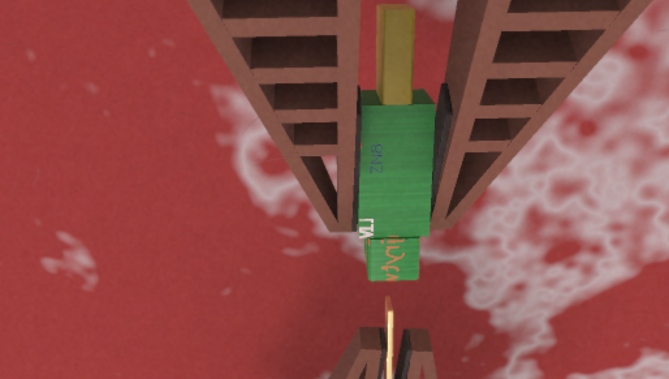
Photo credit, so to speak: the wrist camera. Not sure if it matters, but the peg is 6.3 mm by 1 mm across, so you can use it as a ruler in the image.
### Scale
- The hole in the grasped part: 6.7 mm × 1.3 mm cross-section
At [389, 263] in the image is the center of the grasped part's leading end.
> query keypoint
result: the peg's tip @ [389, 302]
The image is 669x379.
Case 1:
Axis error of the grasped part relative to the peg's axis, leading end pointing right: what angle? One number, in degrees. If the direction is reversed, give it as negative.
0.0
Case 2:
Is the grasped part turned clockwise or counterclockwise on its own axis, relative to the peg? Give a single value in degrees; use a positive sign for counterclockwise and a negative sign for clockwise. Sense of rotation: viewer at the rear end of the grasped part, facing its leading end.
0.0
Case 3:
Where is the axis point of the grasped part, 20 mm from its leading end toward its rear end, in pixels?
[391, 166]
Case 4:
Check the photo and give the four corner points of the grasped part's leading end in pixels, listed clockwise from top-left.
[363, 248], [409, 247], [419, 280], [368, 281]
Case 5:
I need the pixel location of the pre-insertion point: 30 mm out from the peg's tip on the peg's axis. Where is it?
[391, 160]
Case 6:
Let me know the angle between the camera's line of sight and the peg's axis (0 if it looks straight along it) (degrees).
59.7
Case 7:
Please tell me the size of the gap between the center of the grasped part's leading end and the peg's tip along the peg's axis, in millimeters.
9
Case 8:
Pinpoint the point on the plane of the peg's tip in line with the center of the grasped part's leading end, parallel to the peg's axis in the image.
[389, 302]
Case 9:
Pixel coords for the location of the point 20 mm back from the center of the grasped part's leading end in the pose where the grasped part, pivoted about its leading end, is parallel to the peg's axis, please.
[391, 166]
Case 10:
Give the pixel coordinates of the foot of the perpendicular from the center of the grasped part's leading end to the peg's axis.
[389, 263]
